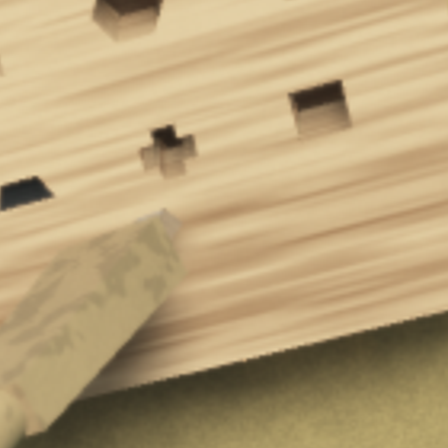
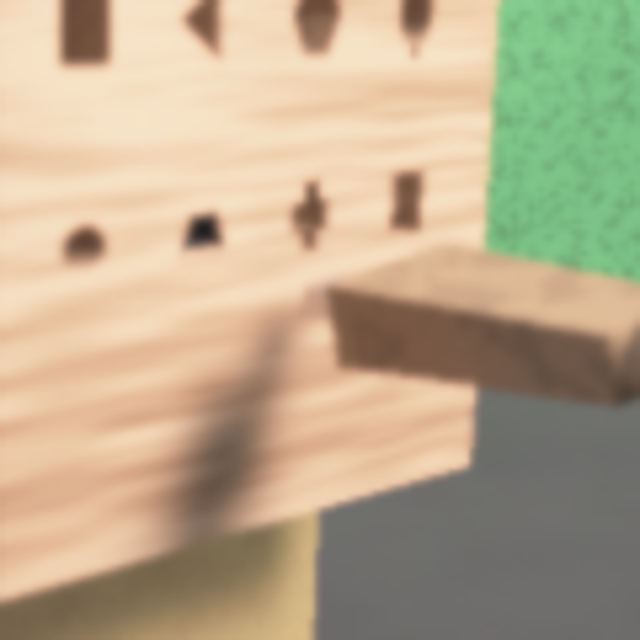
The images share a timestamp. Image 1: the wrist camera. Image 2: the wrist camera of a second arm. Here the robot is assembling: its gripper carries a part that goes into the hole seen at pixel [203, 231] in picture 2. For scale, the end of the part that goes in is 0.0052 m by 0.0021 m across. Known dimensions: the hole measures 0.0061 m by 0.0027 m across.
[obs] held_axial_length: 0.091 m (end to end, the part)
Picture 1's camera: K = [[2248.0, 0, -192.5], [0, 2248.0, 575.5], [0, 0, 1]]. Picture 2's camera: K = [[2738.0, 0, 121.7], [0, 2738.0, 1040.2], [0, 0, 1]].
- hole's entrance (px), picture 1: [22, 192]
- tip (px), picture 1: [156, 221]
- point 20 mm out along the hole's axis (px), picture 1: [6, 274]
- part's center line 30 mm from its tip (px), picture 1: [28, 373]
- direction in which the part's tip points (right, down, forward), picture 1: [0.48, -0.55, 0.68]
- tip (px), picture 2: [322, 293]
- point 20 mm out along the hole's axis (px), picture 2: [438, 252]
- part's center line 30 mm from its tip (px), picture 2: [583, 339]
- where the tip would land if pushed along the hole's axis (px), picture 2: [290, 290]
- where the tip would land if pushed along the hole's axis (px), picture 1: [157, 210]
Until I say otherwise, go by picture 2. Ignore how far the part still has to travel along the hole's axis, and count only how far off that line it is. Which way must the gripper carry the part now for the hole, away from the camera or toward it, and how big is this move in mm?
Toward the camera, 12.7 mm.
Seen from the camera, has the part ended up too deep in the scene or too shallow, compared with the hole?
Too deep
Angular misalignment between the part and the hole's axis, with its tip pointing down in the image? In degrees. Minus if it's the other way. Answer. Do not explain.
-2
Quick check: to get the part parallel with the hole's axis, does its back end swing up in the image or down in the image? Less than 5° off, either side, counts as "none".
none
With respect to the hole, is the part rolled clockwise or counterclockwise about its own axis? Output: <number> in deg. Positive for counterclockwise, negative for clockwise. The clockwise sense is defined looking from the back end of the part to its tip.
+12
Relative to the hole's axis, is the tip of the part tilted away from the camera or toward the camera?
away
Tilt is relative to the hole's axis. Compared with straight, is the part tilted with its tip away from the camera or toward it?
It's tilted with its tip away from the camera.
